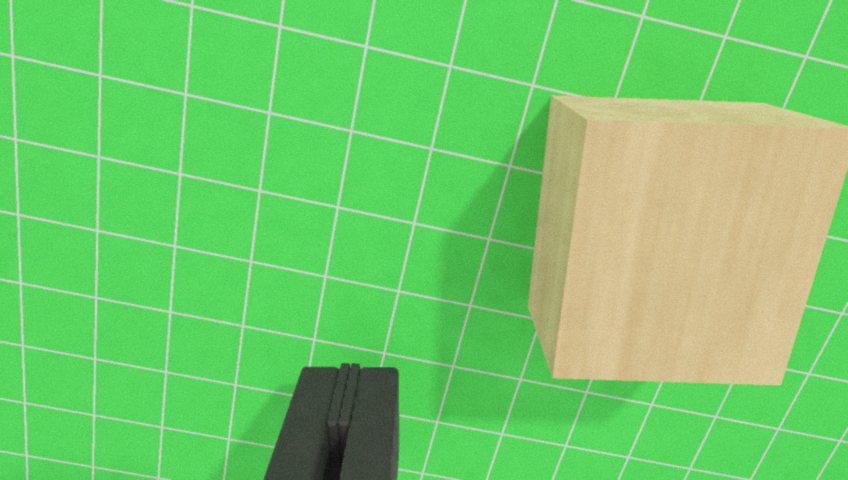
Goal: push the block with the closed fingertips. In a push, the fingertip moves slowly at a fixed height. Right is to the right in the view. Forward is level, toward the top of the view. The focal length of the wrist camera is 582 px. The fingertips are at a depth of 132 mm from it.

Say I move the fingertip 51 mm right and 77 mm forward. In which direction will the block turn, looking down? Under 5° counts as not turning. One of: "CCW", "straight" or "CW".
CW

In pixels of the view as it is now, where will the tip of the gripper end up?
(618, 45)

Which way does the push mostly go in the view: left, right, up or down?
up

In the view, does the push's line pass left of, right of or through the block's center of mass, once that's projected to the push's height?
Left of it
